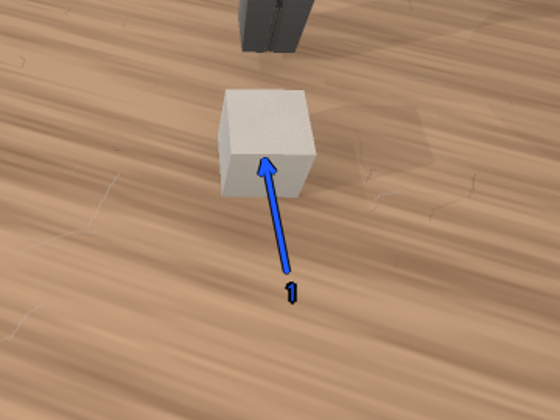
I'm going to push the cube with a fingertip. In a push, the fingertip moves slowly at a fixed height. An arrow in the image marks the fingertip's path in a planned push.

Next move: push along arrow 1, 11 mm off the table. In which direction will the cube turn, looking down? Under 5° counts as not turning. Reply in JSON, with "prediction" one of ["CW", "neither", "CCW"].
{"prediction": "neither"}
